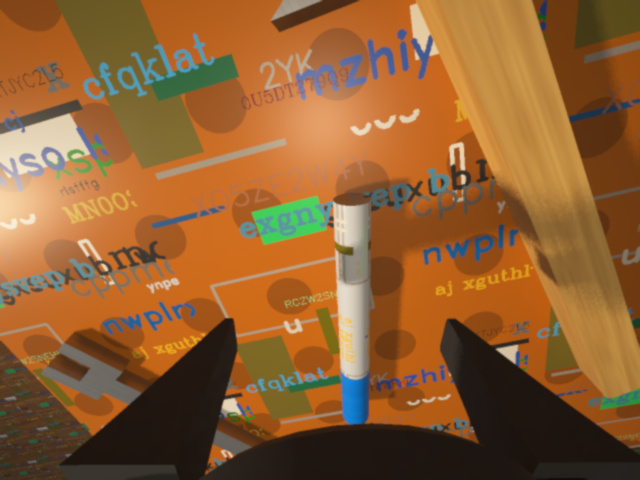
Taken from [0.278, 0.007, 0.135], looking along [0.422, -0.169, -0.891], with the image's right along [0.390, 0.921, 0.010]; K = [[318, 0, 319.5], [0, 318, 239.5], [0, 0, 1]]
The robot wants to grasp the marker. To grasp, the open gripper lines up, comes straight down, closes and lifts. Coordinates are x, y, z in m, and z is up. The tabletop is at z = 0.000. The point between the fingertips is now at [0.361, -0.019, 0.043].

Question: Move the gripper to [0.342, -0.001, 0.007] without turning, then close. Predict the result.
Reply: It's held firmly, and lifts cleanly.

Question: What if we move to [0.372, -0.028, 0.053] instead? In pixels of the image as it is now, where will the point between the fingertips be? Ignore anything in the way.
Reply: [329, 378]

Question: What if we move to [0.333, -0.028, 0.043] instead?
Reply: [286, 284]

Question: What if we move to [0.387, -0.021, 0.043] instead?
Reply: [358, 378]

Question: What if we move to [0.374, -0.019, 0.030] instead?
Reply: [348, 332]

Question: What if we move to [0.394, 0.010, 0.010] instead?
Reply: [413, 313]

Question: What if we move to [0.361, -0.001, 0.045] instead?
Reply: [385, 323]

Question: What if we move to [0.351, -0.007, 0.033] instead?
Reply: [357, 286]
